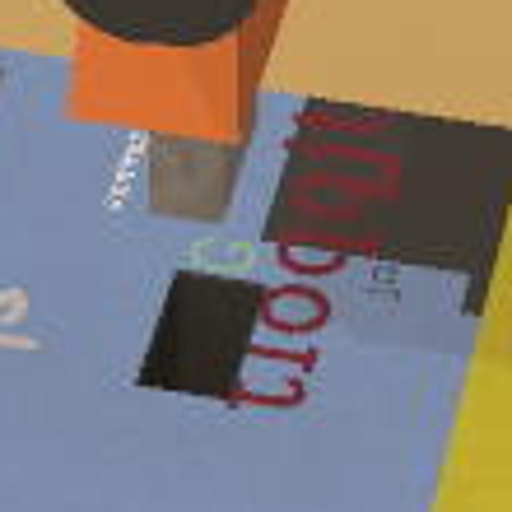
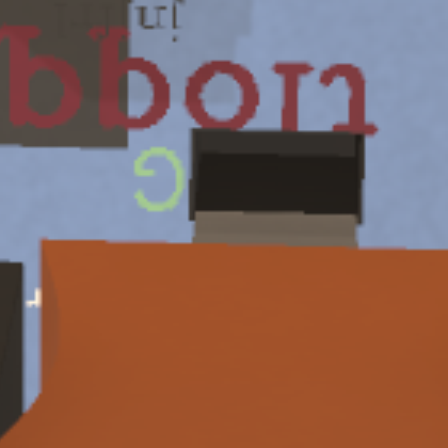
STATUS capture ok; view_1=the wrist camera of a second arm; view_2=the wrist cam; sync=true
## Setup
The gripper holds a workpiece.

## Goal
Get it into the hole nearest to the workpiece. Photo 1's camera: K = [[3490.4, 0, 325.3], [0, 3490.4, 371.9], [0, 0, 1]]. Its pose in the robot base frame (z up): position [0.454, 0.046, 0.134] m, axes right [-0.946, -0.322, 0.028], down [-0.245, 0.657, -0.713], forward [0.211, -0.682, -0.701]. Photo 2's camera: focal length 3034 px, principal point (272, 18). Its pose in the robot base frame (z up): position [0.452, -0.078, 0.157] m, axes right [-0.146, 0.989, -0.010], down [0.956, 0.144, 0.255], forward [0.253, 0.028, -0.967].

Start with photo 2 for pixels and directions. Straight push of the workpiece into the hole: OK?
Yes. It's lined up and straight, so slide it straight in.
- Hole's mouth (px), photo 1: (202, 333)
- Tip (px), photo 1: (203, 171)
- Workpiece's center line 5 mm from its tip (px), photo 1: (204, 91)
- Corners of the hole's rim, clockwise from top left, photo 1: (179, 272), (263, 286), (227, 397), (140, 382)
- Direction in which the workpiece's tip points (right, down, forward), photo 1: [-0.03, 0.71, 0.70]
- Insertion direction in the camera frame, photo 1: [-0.03, 0.71, 0.70]
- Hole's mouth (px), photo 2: (276, 176)
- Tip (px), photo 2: (274, 247)
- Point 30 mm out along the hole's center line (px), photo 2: (270, 404)
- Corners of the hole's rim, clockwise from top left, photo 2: (194, 132), (361, 136), (358, 221), (193, 217)
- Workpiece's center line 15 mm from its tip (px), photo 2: (271, 366)
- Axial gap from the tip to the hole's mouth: 10.8 mm
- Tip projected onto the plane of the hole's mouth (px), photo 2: (276, 176)
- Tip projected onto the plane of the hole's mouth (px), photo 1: (202, 333)
